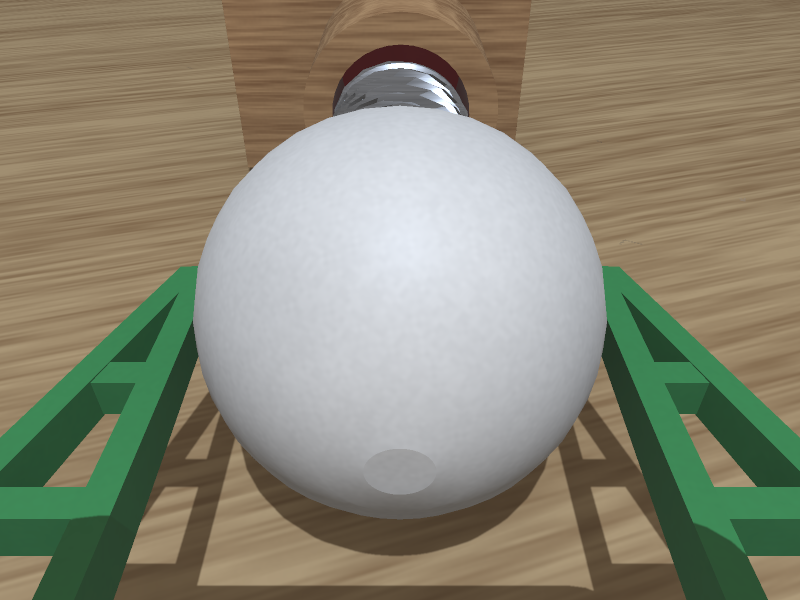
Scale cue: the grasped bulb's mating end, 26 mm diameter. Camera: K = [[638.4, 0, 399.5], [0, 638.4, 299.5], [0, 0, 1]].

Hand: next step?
It's lined up and straight, so push it straight in.
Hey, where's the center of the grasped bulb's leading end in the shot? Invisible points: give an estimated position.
(400, 127)
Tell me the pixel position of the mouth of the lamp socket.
(400, 115)
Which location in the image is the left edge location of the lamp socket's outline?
(332, 115)
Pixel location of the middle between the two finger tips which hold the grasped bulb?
(399, 278)
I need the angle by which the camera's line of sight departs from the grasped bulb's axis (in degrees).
23
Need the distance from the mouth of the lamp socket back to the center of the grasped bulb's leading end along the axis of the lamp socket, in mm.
6
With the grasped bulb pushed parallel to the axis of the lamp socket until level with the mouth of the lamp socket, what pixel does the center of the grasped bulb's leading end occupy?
(400, 116)
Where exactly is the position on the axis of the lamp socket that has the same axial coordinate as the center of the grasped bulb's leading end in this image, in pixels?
(400, 126)
